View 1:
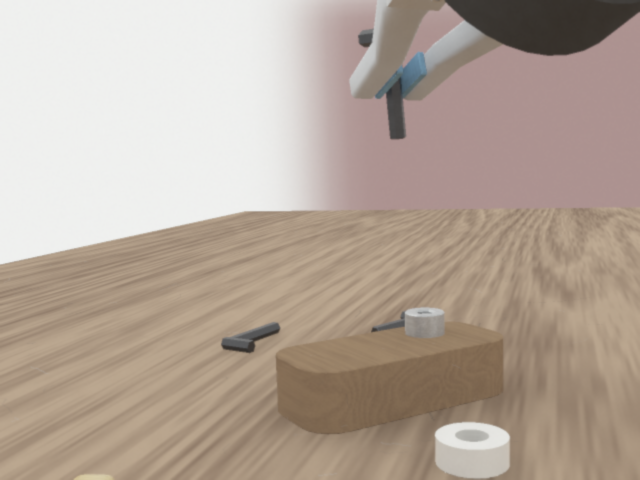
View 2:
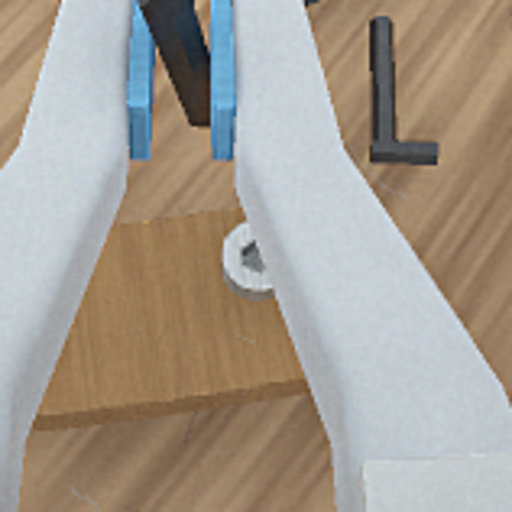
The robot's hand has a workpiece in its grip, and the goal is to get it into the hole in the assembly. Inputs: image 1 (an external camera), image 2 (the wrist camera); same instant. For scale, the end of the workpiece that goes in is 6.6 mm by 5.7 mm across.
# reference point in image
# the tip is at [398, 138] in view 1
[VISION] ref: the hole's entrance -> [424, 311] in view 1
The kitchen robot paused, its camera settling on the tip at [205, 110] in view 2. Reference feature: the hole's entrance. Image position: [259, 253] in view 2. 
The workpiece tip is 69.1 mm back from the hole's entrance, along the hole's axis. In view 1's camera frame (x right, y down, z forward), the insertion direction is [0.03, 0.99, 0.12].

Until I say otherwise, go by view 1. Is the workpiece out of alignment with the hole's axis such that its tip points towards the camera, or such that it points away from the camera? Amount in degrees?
8° away
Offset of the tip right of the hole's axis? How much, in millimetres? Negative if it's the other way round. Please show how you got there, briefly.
Tip at [398, 138], hole at [424, 311]
Gap along the axis ≈ 69.1 mm
Pushed straight in, it lands at [402, 314]
Its miss has a component of 22.4 px left
Scale that way ≈ 2.53 px/mm
Offset = 22.4 / 2.53 = 8.9 mm
Answer: -8.9
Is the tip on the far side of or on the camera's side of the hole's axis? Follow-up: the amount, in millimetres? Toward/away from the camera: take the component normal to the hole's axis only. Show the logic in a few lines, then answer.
View 1: tip at [398, 138], hole at [424, 311]
View 2: tip at [205, 110], hole at [259, 253]
Let g be the gap along the axis, d the offset away from view 1's camera, and s the offset to the right in view 1
s ≈ -8.9 mm
In view 1 it looks 66.3 mm out along the axis: 0.98 g + 0.21 d = 66.3
In view 2 it looks 19.4 mm out along the axis: 0.31 g + 0.9 d - 0.31 s = 19.4
Solving: g = 68.8 mm, d = -5.2 mm
Answer: 5.2 mm to the camera's side
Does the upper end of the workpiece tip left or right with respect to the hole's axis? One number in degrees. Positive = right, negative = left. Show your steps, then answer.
Tip at [398, 138]
10 mm back along its center line: [395, 112]
If it were straight, that would be at [397, 112]
The difference has a component of 1.8 px left
At about 2.63 px/mm, that's 1.8 / 2.63 = 0.7 mm
Its upper end leans asin(0.7 / 10) = 4° that way, so its tip points right
Answer: -4
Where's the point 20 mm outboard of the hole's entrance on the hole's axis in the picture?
[423, 262]
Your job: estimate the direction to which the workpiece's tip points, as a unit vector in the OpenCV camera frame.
[0.12, 0.96, 0.24]
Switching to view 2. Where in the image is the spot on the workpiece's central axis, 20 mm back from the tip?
[183, 52]
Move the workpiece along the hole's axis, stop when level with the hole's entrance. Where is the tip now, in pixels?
[209, 257]
